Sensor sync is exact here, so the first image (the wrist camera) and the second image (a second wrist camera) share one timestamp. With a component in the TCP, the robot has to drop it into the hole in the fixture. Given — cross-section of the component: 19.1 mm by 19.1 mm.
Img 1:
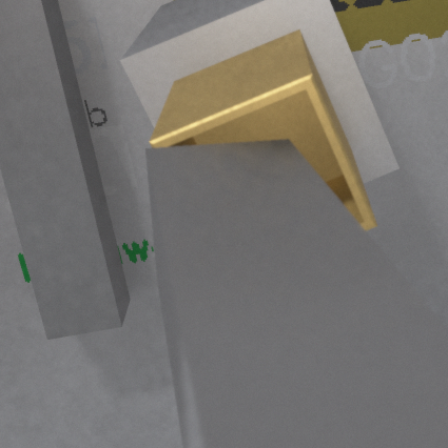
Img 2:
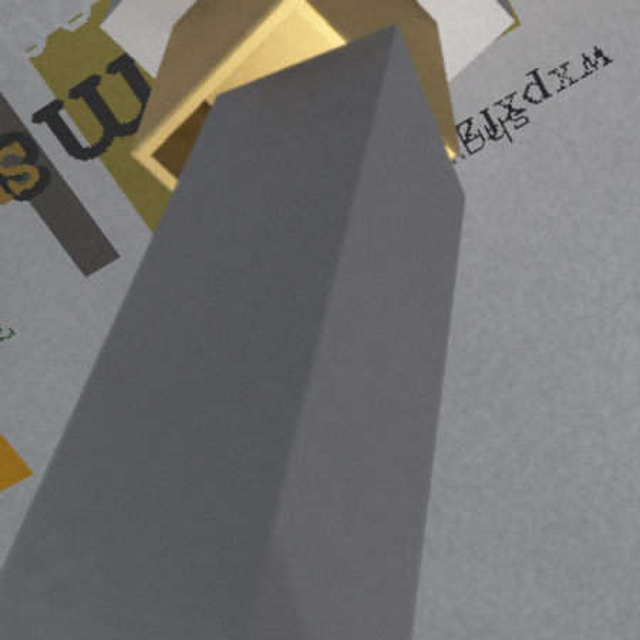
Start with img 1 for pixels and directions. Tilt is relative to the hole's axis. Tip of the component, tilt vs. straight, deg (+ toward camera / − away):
-2°

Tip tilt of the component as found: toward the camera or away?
As found, the tip is tilted 2° away from the camera.

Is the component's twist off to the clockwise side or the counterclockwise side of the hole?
clockwise

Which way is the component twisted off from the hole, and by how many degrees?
Clockwise, 21°

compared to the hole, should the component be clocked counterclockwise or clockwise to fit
counterclockwise

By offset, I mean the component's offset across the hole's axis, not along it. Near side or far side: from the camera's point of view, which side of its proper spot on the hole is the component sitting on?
Far side

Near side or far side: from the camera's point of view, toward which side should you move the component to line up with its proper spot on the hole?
Near side

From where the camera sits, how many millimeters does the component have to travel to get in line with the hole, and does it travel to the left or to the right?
6 mm, to the right

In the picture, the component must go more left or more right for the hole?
More right

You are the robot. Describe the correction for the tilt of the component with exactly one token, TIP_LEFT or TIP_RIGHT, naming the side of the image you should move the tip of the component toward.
TIP_RIGHT

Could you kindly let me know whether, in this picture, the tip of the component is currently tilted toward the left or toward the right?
The tip is tilted toward the left.

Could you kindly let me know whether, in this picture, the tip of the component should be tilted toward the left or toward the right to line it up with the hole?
The tip should be tilted toward the right.
